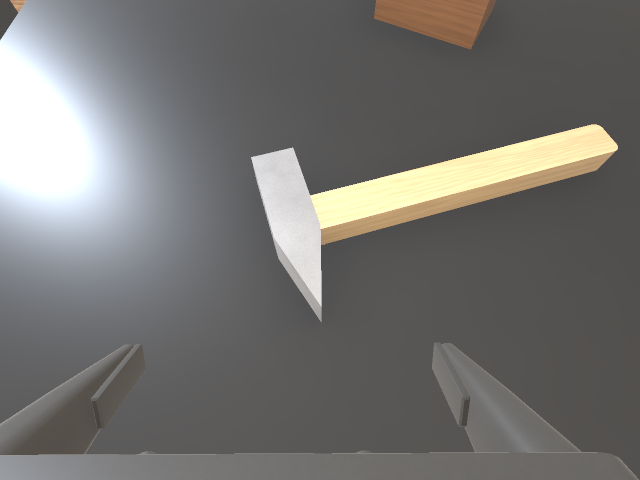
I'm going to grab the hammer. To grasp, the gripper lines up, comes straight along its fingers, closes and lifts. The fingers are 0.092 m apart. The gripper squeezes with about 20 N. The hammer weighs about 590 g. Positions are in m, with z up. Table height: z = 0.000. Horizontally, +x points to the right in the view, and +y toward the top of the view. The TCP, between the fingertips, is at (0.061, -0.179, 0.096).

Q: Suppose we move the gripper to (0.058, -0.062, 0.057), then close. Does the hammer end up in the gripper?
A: No

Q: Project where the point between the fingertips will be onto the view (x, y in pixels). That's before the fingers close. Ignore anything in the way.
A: (297, 152)

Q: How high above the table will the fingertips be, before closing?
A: 0.057 m

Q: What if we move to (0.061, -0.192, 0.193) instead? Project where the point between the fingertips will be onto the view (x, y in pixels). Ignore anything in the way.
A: (199, 273)

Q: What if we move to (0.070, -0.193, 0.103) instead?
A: (317, 400)

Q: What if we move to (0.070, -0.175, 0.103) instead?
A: (316, 338)

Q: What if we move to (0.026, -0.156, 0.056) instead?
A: (217, 321)

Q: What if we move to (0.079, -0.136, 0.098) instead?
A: (341, 234)

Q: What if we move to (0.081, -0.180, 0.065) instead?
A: (346, 375)

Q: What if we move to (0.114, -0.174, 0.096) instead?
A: (450, 338)
